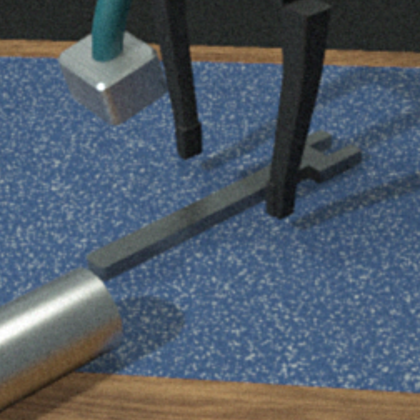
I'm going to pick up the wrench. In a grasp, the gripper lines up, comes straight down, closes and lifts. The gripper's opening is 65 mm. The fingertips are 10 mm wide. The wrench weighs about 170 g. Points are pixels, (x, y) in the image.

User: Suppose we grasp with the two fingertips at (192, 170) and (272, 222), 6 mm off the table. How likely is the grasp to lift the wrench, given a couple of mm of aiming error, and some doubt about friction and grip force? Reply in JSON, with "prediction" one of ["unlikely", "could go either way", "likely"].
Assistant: {"prediction": "could go either way"}
